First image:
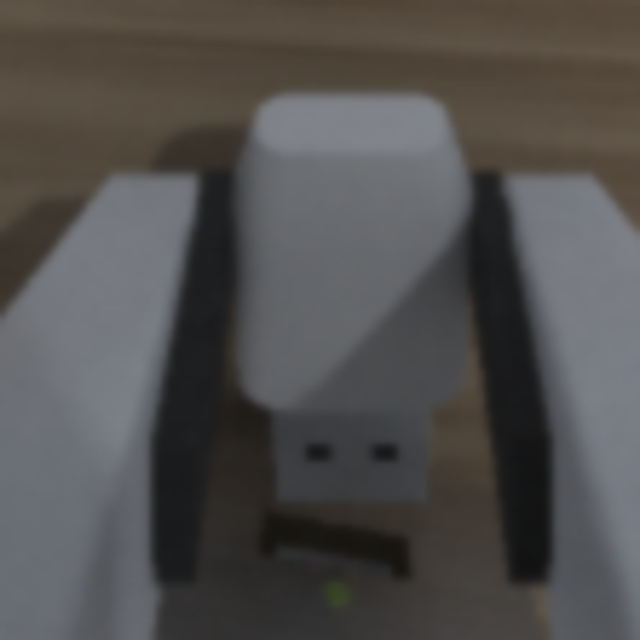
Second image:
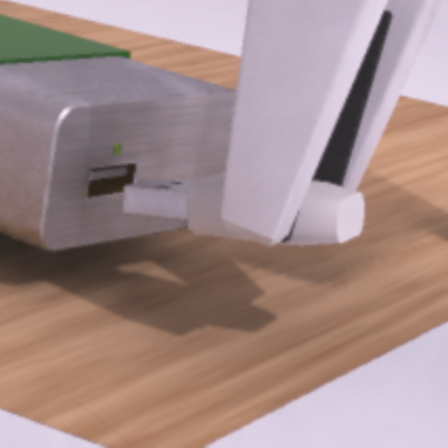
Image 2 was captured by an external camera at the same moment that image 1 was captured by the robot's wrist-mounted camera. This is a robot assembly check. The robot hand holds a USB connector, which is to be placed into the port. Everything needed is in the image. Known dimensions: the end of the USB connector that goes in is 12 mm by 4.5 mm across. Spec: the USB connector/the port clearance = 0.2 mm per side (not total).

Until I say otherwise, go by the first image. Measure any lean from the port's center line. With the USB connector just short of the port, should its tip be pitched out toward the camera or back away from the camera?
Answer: Out toward the camera

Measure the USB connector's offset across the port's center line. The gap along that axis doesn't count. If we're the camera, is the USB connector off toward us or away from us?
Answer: away from us

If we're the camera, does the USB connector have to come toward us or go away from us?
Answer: toward us

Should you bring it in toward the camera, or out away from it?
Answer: In toward the camera

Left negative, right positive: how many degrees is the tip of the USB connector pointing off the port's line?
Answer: 12°

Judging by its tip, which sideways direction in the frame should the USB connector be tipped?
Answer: Left

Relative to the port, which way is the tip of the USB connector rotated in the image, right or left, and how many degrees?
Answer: Right, 12 degrees
